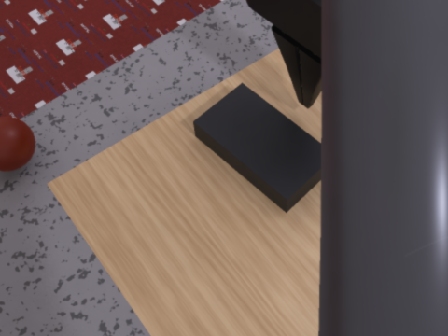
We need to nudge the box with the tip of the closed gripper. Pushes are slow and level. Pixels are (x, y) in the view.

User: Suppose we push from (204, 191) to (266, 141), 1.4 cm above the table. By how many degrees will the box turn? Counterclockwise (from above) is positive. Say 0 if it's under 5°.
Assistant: 0
